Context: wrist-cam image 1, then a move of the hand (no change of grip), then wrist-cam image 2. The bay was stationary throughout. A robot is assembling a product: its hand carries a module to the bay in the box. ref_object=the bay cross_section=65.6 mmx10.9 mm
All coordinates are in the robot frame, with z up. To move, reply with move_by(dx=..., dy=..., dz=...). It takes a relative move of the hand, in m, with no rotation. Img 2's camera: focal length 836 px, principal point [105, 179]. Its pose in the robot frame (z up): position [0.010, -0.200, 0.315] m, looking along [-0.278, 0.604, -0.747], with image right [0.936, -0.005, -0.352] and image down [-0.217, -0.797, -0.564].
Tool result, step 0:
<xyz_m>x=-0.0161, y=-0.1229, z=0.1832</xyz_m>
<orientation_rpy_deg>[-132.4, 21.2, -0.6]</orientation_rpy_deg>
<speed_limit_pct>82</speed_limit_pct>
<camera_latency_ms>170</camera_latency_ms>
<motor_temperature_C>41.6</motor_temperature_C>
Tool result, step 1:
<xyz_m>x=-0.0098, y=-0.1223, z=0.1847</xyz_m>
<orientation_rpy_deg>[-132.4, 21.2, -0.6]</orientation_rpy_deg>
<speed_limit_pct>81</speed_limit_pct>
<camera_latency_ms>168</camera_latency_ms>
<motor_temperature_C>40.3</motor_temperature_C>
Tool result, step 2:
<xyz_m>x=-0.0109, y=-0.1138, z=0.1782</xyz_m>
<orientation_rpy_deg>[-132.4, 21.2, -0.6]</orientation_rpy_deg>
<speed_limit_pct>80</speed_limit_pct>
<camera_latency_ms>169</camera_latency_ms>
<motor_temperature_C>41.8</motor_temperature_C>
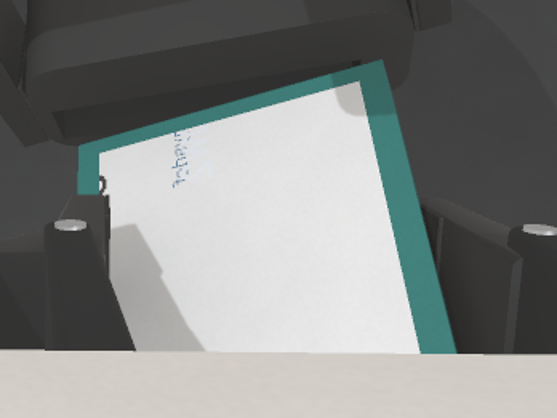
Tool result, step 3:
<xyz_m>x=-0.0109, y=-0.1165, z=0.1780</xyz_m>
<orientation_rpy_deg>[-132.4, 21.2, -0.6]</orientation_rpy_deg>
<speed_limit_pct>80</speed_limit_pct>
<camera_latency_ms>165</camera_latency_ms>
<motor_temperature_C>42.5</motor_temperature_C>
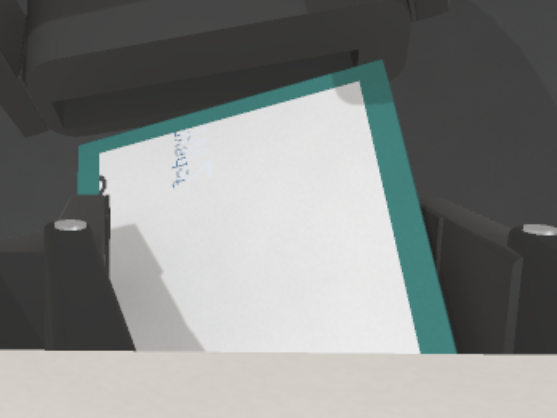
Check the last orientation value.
[-132.4, 21.2, -0.6]
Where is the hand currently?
x=-0.0109, y=-0.1165, z=0.1780
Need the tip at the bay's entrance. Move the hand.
move_by(dx=-0.0047, dy=0.0085, dz=-0.0004)
